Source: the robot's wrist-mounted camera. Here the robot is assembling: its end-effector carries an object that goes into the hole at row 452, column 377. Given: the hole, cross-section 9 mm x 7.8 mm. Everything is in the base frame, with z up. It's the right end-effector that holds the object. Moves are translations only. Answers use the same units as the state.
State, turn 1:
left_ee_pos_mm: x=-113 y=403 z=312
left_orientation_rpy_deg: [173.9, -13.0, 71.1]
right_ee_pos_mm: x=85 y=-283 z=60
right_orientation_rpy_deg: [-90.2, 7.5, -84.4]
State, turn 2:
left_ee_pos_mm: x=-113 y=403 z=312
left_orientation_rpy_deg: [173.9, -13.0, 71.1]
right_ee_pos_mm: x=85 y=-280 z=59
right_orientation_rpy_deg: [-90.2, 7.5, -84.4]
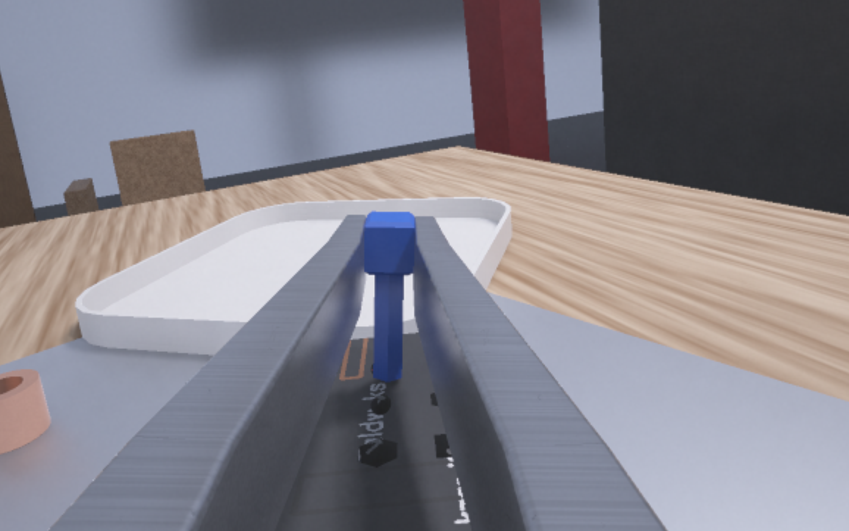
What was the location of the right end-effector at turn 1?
x=85 y=-283 z=60
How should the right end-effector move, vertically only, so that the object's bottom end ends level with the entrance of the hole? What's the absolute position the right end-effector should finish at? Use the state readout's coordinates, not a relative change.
x=85 y=-280 z=57
